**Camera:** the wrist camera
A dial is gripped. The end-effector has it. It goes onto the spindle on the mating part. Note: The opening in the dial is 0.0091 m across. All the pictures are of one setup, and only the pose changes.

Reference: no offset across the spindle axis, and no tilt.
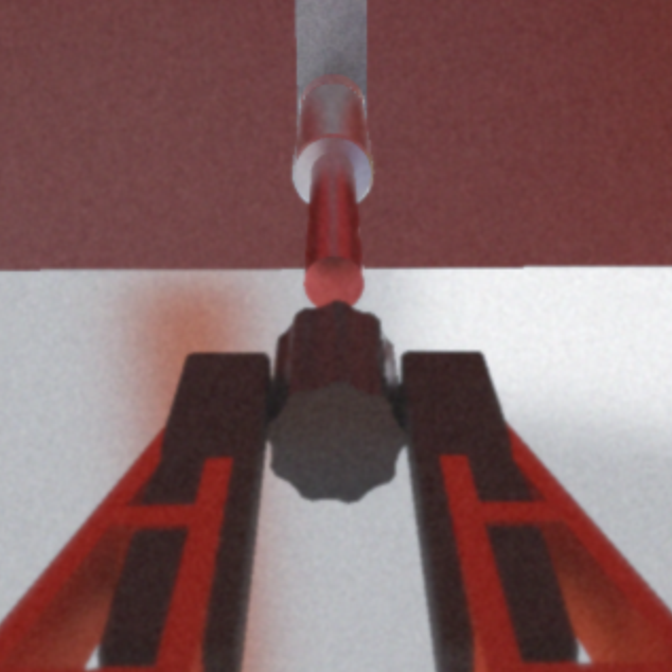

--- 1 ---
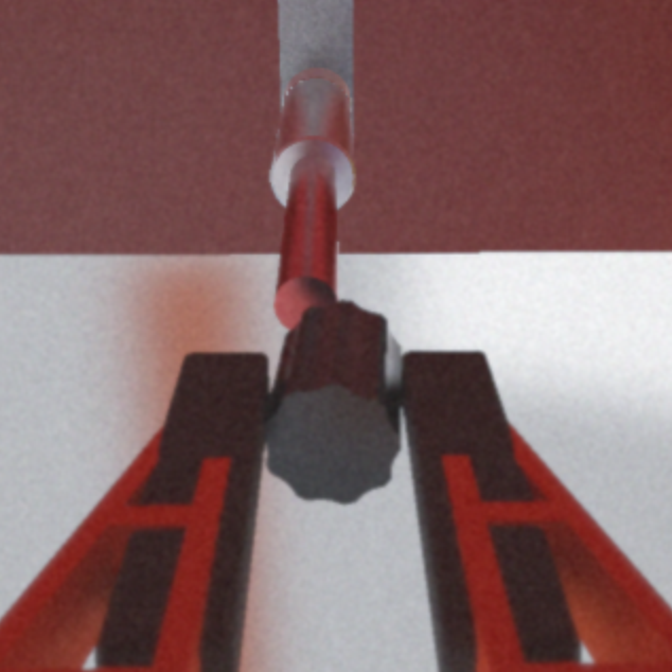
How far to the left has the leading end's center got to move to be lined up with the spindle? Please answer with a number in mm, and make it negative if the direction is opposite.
4.7
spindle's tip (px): (306, 305)
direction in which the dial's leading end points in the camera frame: [0.07, -0.32, 0.94]
